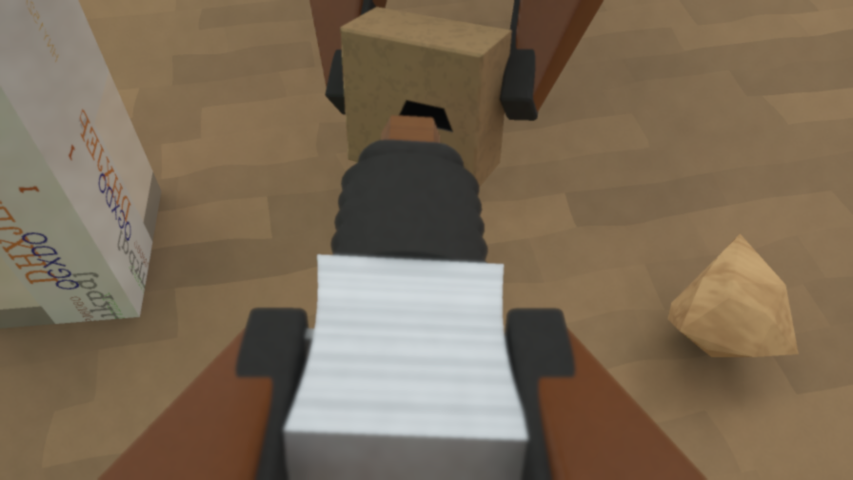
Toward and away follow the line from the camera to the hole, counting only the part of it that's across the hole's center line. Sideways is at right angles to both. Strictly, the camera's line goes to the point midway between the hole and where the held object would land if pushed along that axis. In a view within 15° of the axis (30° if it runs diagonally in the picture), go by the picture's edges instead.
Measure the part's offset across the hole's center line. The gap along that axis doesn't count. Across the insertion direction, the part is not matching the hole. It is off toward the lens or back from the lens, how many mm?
Toward the lens, 5.2 mm.
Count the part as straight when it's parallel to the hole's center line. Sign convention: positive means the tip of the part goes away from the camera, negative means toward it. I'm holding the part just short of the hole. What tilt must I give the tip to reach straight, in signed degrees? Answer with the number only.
-19
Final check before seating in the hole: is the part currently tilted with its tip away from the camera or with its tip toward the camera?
It is tilted with its tip 19° away from the camera.
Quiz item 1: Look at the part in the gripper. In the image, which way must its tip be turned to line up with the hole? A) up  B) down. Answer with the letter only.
B
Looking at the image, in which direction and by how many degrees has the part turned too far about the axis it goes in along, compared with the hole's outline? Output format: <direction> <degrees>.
clockwise 4
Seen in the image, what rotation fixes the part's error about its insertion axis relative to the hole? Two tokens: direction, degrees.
anticlockwise 4
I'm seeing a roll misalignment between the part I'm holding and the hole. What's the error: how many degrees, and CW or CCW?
4° CW
